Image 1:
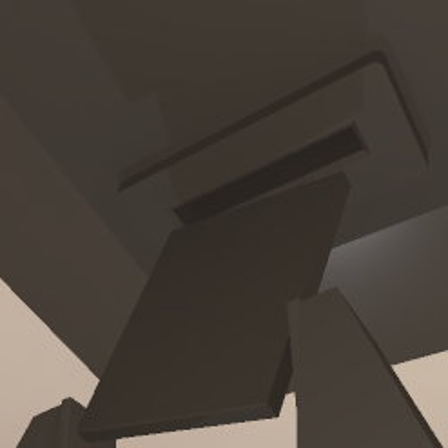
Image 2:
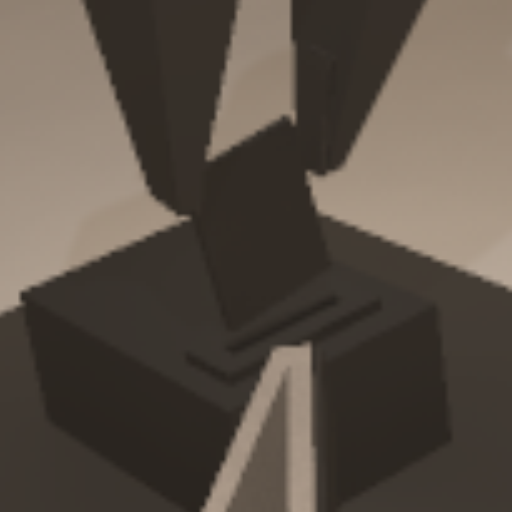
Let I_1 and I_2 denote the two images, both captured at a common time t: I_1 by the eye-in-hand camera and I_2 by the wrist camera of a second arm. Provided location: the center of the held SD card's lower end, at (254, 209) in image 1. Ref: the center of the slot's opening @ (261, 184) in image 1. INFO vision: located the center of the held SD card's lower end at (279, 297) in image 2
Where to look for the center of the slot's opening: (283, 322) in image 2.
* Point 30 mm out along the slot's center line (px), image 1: (218, 362)
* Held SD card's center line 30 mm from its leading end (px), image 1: (173, 410)
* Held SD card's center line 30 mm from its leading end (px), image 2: (239, 156)
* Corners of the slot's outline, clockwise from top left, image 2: (224, 346), (330, 294), (340, 299), (235, 351)
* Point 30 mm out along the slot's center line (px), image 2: (261, 173)
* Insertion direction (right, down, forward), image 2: [0.10, 0.91, 0.40]
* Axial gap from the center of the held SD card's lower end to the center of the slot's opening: 5.1 mm
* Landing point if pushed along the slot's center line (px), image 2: (283, 322)
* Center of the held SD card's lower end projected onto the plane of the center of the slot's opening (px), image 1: (260, 183)
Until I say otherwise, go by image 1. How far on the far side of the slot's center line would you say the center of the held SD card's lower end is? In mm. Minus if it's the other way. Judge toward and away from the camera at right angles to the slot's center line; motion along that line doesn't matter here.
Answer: -0.1
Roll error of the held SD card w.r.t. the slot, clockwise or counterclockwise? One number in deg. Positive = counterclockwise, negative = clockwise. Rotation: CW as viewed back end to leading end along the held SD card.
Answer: 0
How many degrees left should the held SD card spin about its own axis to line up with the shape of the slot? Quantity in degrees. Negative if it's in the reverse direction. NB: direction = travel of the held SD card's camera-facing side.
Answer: 0
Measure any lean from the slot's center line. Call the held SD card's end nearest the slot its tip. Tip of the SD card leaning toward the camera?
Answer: Yes
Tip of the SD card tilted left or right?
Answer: Right
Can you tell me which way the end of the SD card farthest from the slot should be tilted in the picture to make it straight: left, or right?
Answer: Right
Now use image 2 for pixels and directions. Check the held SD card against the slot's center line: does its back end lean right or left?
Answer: Left
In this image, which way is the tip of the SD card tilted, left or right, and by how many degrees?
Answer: Right, 7 degrees
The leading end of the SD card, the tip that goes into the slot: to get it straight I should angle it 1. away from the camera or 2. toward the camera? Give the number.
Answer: 2
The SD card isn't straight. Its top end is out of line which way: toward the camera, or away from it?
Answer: toward
